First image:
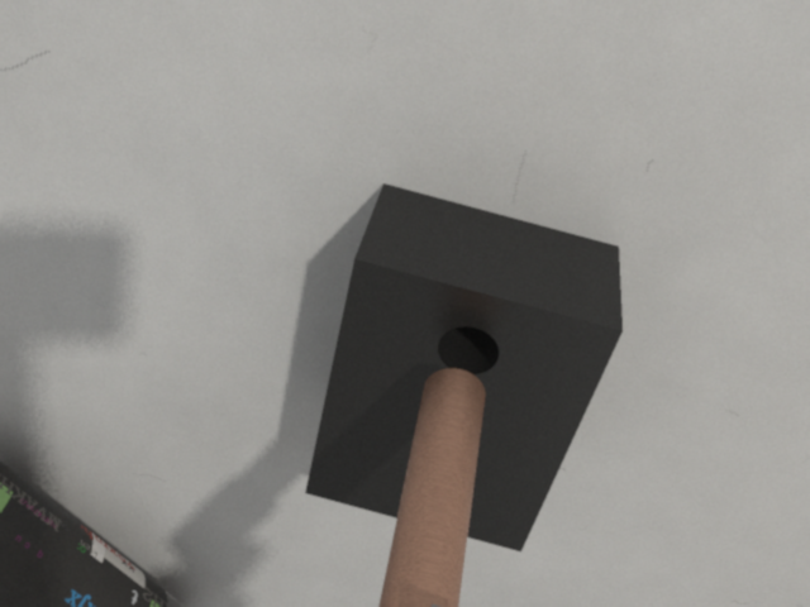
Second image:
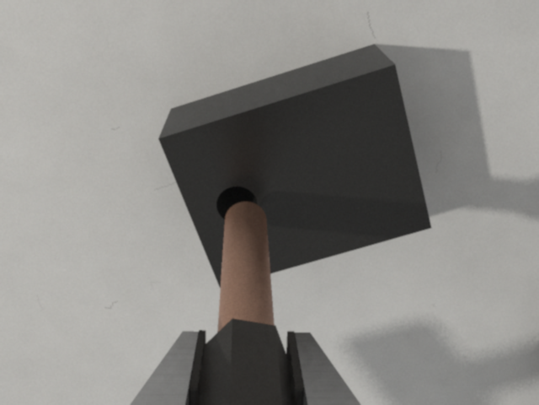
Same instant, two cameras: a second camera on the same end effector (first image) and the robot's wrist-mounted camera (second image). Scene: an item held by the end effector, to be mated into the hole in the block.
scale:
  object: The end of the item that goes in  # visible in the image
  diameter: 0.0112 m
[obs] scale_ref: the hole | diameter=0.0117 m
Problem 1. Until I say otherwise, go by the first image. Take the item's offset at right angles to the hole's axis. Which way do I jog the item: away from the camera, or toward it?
toward
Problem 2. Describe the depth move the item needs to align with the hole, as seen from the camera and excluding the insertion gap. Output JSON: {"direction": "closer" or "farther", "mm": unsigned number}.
{"direction": "closer", "mm": 2.3}
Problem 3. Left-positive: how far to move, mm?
-1.2 mm
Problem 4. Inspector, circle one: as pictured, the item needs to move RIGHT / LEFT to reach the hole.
Right
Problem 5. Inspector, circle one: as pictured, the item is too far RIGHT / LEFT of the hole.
Left
